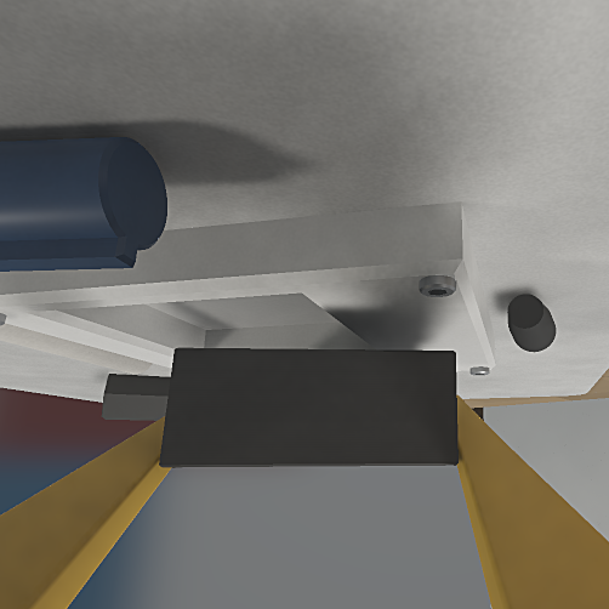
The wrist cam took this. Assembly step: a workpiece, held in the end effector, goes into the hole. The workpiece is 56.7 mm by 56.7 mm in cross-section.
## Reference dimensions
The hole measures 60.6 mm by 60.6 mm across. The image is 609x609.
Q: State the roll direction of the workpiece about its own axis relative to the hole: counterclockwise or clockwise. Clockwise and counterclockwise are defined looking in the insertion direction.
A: Clockwise
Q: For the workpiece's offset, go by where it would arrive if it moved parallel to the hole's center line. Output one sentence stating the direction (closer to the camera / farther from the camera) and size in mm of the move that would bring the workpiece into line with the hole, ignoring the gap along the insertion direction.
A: Move it 10 mm farther from the camera.
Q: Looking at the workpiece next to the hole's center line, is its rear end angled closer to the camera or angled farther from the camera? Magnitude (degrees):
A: 0 degrees
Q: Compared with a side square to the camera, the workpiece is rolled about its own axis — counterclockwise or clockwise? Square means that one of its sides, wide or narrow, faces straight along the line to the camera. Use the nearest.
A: Counterclockwise
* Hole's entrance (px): (237, 338)
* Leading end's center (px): (331, 372)
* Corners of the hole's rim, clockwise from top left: (40, 314), (296, 296), (378, 356), (201, 364)
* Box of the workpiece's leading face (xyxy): [174, 347, 455, 388]
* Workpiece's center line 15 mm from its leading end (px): (328, 432)
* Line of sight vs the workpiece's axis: 80 degrees
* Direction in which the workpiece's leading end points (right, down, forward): [-0.01, -0.96, 0.28]
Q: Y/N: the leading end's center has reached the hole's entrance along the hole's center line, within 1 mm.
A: No
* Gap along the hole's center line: 10 mm
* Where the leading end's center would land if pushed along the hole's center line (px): (333, 335)
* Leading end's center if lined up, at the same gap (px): (234, 375)
